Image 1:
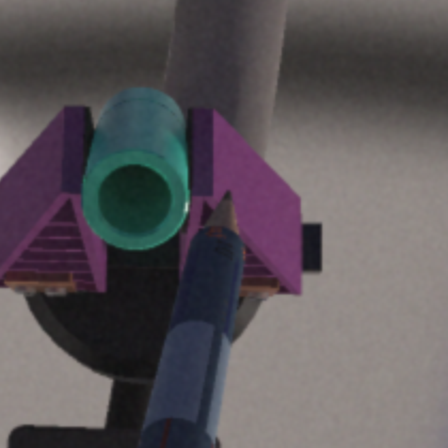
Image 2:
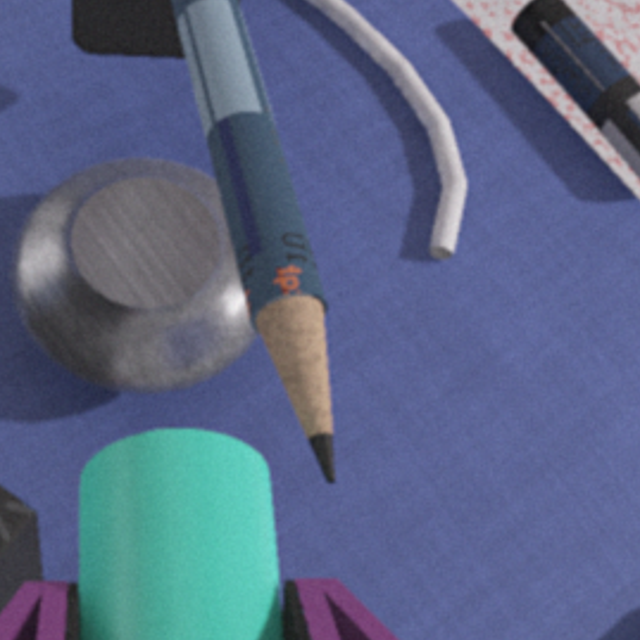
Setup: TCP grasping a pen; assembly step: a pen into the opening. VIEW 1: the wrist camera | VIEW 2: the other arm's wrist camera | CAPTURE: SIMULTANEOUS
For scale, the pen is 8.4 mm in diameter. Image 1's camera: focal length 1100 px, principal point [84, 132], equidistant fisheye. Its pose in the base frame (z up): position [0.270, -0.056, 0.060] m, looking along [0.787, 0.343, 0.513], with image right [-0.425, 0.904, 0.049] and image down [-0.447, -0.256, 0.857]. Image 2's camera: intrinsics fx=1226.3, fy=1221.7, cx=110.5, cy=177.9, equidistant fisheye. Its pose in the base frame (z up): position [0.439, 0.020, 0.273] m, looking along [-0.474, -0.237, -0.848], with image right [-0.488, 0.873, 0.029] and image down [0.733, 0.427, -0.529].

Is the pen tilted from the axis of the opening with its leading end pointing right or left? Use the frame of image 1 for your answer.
Right
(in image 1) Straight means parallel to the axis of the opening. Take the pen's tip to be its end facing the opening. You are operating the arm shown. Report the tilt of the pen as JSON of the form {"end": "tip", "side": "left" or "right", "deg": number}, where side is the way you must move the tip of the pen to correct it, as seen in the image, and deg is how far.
{"end": "tip", "side": "left", "deg": 8}
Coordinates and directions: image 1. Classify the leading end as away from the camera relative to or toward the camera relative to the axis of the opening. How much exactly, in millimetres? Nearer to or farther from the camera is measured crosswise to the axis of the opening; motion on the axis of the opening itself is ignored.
Toward, 1 mm
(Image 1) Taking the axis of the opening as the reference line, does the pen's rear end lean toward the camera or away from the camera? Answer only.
Away
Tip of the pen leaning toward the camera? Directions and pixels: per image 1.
Yes
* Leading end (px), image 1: [228, 192]
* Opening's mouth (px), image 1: [134, 200]
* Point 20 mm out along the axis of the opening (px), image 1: [129, 247]
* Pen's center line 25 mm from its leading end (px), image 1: [213, 268]
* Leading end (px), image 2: [331, 482]
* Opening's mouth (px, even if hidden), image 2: [174, 479]
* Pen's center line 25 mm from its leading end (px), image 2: [278, 275]
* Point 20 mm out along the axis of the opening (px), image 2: [167, 317]
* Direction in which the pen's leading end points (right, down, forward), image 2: [0.13, 0.76, -0.64]
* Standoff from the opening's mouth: 0 mm
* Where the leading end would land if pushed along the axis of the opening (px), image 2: [331, 486]
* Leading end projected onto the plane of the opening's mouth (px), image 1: [228, 191]
